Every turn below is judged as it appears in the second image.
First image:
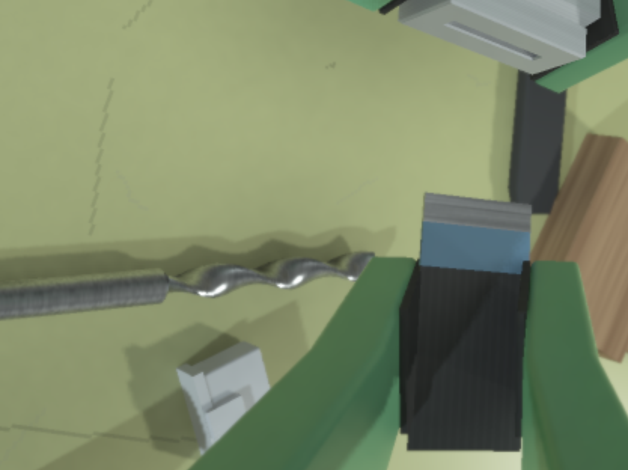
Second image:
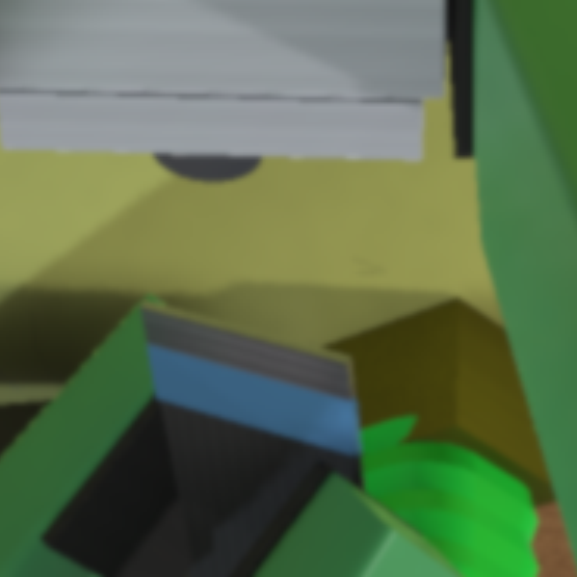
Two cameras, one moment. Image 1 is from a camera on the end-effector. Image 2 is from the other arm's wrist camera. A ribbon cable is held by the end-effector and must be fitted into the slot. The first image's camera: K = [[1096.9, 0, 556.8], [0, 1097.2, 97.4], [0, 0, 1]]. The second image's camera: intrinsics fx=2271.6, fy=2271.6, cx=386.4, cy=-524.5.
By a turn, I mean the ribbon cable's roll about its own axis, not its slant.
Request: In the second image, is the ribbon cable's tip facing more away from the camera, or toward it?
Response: toward
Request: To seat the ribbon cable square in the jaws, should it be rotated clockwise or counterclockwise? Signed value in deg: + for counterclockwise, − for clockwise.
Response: -28
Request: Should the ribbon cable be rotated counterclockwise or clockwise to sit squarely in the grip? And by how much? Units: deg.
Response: clockwise, 28°
